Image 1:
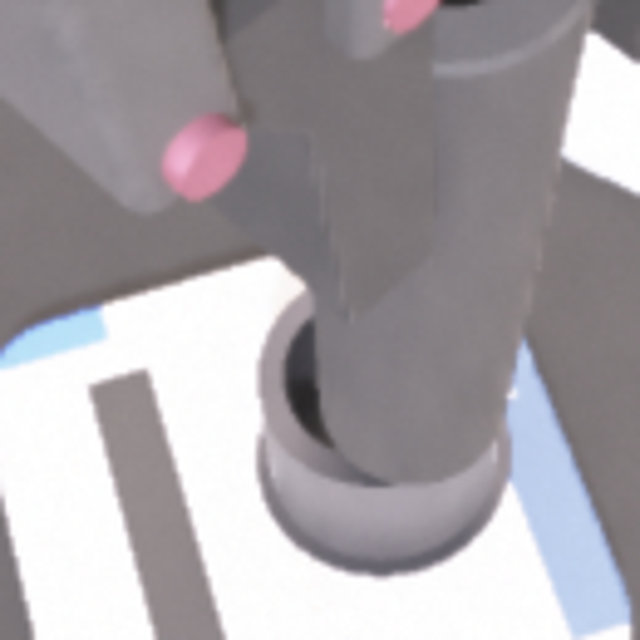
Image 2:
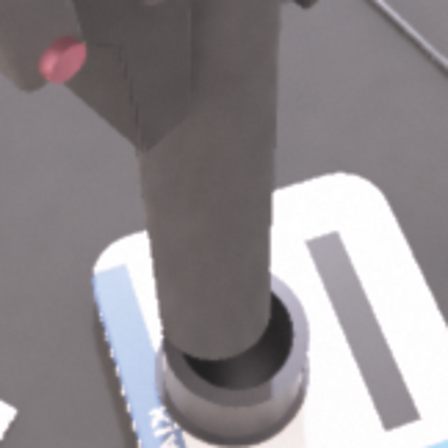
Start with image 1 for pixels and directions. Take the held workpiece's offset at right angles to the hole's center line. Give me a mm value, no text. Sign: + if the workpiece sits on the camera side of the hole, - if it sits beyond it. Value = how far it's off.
4.3

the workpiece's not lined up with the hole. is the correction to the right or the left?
to the left

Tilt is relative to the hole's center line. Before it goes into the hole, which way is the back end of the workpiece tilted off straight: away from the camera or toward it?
The back end is tilted 8° toward the camera.

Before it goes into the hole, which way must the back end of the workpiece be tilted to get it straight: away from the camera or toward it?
The back end must be tilted 8° away from the camera.

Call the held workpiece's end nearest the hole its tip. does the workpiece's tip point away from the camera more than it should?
yes

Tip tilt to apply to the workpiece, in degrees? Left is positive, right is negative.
-2°

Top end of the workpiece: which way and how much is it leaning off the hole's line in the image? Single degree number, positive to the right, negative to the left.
2°

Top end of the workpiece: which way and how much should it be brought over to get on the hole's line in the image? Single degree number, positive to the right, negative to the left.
-2°
